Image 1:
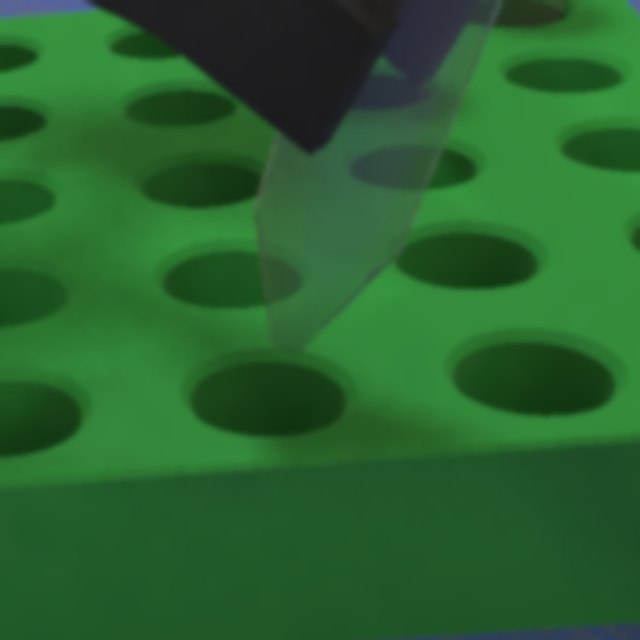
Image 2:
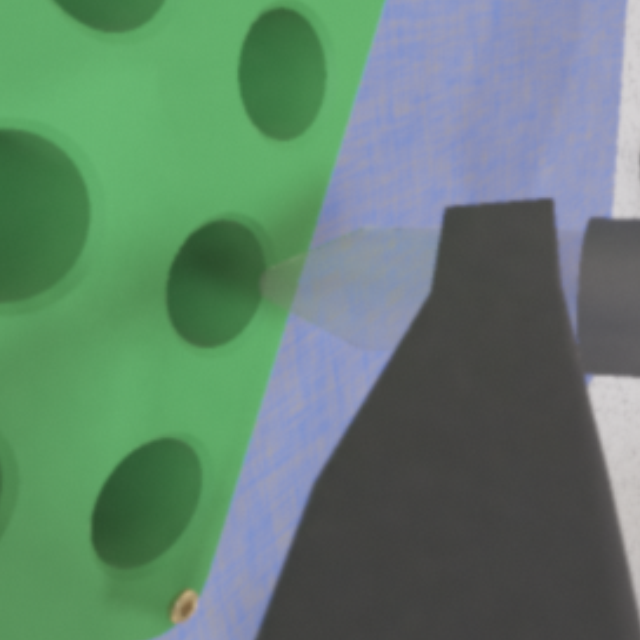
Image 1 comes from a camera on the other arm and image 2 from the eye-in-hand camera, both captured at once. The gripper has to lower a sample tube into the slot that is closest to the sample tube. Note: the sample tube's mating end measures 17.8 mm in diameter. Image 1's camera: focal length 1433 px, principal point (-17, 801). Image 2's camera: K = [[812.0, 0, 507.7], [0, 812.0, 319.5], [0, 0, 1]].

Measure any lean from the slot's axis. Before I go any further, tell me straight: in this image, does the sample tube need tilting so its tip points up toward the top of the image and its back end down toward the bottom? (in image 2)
Yes
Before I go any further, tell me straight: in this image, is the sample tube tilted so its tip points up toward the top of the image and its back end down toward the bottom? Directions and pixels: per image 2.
No
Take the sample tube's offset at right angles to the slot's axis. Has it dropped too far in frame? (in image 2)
No
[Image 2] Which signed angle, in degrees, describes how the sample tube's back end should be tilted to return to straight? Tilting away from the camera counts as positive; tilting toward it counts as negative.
-9.4°
